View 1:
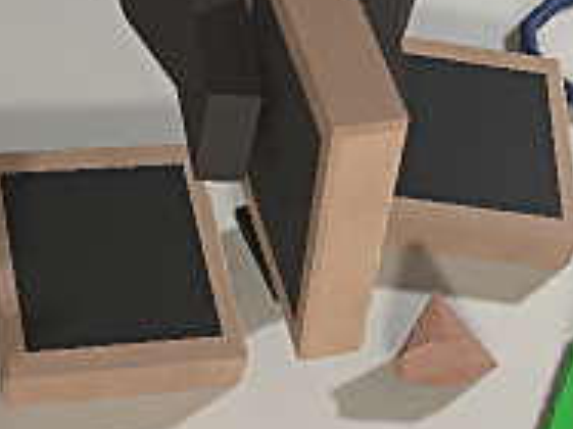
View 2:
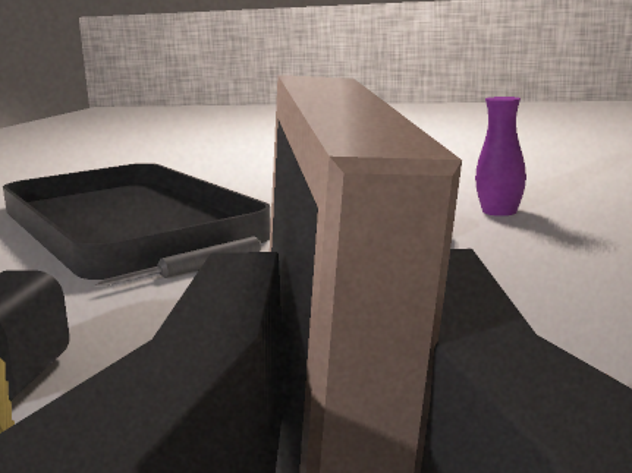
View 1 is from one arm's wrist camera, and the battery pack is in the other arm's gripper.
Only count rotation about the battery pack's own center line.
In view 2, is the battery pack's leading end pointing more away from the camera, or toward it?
Away
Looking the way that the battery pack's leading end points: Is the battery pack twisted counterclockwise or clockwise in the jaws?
Clockwise
